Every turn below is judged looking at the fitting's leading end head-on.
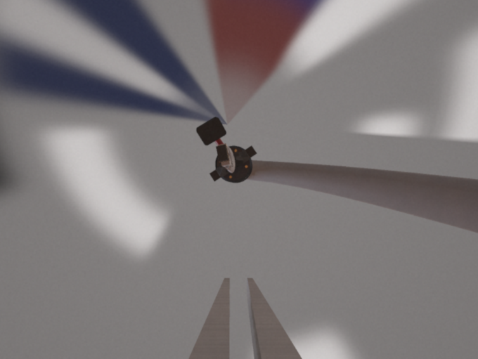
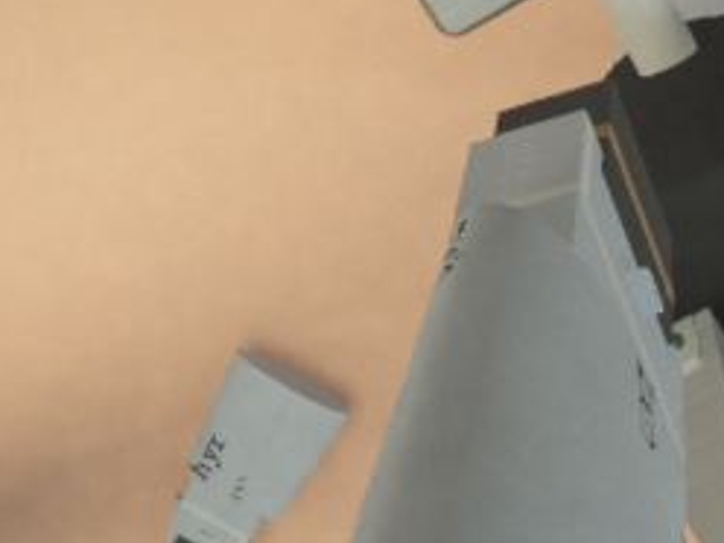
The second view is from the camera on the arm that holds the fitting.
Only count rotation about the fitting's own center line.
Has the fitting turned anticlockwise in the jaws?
No
